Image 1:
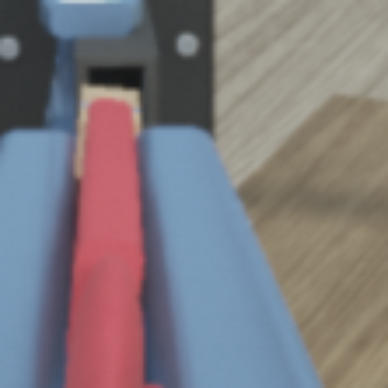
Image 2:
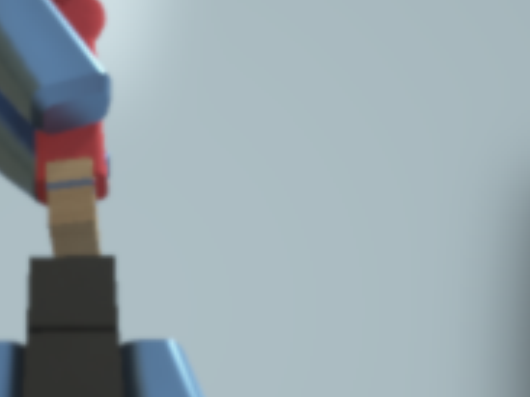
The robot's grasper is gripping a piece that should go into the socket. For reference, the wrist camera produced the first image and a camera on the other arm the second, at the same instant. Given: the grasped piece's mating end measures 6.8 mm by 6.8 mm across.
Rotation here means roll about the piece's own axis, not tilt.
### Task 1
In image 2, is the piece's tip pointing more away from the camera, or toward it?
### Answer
Toward

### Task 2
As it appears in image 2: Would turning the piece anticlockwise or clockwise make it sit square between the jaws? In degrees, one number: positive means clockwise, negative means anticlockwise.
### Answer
+7

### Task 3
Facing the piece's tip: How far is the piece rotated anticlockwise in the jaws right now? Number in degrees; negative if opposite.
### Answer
+7
